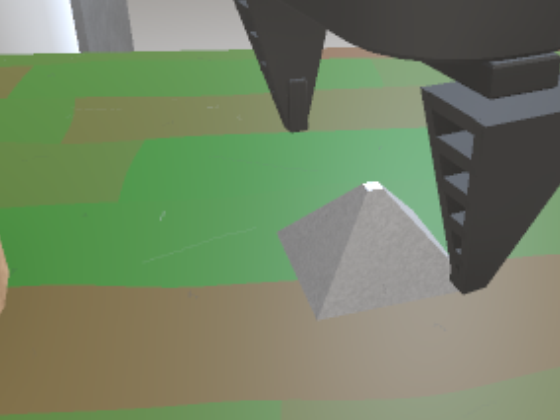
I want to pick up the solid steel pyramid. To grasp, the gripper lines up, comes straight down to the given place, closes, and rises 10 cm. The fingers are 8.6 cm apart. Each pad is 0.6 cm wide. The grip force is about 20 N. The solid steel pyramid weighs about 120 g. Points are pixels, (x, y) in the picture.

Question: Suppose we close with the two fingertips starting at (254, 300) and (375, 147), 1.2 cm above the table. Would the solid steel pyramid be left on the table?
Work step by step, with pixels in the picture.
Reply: Way in: clear.
The fingers overlap it by 0.4 cm from their tips.
They meet a corner or a slope.
That's too steep for friction to hold.
Answer: Yes
